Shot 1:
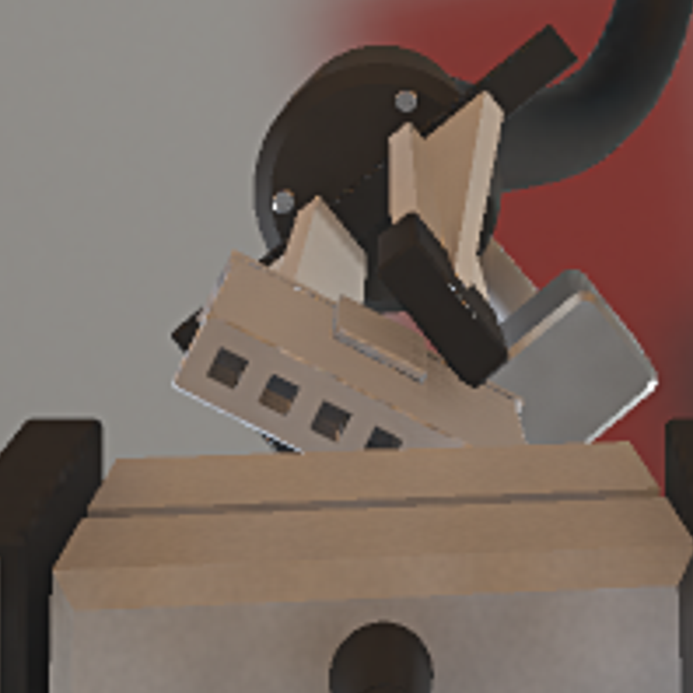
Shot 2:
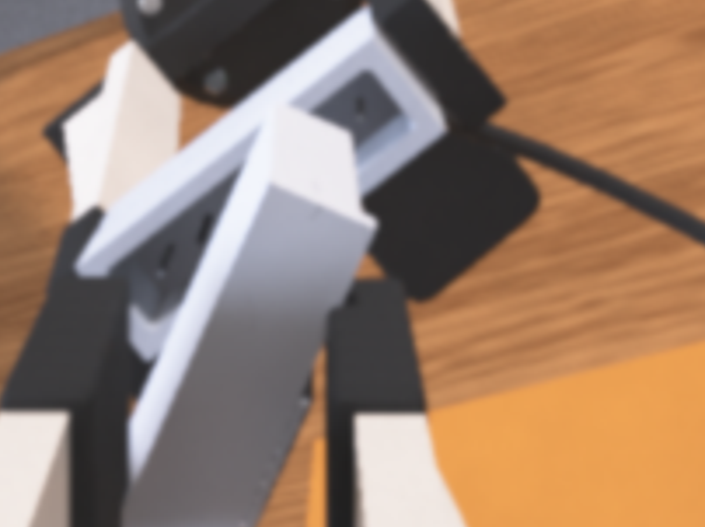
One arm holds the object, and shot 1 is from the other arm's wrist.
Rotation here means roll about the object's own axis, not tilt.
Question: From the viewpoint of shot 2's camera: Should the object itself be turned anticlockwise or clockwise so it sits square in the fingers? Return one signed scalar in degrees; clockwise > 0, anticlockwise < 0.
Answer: -24
